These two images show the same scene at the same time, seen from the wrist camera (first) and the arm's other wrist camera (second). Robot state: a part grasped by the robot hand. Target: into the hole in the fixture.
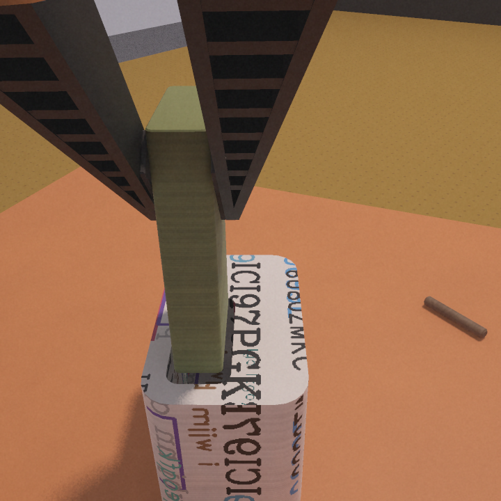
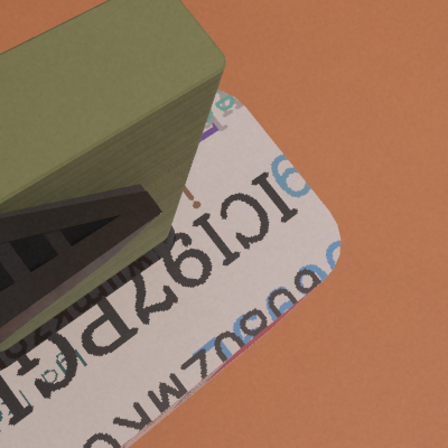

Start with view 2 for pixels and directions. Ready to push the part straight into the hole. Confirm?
Yes. It's lined up and straight, so slide it straight in.
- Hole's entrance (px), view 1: (203, 336)
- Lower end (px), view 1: (203, 332)
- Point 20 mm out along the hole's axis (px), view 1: (199, 284)
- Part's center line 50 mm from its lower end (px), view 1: (192, 187)
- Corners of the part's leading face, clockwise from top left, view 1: (187, 298), (228, 298), (222, 373), (173, 373)
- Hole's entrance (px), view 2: (60, 265)
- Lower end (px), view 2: (67, 260)
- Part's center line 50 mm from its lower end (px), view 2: (63, 163)
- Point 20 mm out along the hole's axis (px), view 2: (57, 234)
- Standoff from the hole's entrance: 0.0002 m
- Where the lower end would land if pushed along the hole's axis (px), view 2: (67, 261)
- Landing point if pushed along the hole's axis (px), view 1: (203, 333)
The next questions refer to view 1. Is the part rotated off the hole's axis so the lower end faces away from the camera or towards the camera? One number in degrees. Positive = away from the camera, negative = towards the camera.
0
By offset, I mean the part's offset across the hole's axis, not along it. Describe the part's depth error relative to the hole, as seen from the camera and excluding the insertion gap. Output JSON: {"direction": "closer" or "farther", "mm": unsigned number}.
{"direction": "farther", "mm": 1.3}
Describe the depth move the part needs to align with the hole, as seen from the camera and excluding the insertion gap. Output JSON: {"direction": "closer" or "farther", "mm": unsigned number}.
{"direction": "closer", "mm": 1.3}
